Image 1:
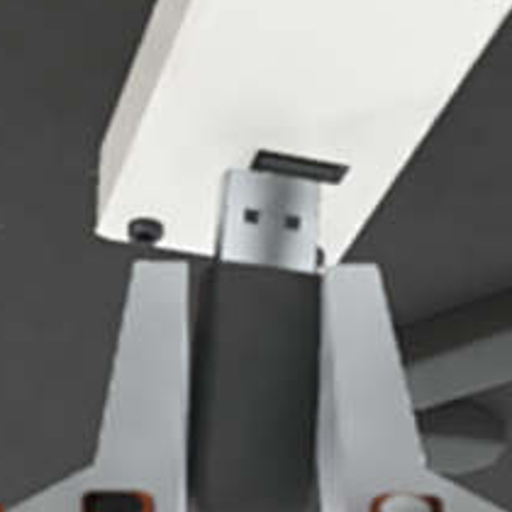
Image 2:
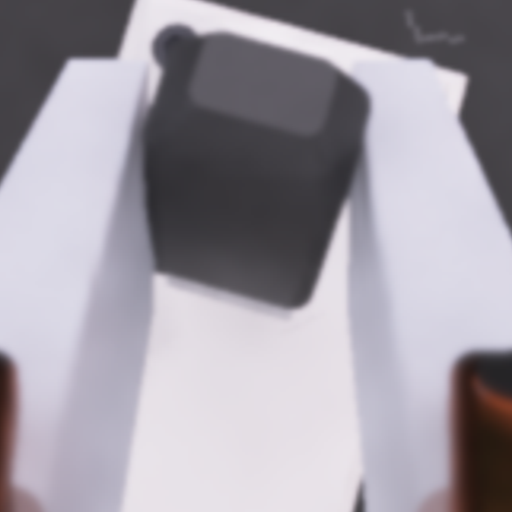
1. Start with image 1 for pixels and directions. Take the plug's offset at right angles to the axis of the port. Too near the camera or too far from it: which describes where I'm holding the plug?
Too near the camera.

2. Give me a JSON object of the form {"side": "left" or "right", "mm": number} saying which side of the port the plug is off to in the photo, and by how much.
{"side": "left", "mm": 4}

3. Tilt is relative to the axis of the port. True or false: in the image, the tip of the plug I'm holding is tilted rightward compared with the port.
True

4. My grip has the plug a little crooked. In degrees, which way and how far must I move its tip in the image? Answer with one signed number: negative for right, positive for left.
4.6°

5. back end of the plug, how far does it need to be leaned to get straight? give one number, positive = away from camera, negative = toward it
-17.2°

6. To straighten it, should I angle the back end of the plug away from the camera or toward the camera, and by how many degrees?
Toward the camera, 17.2 degrees
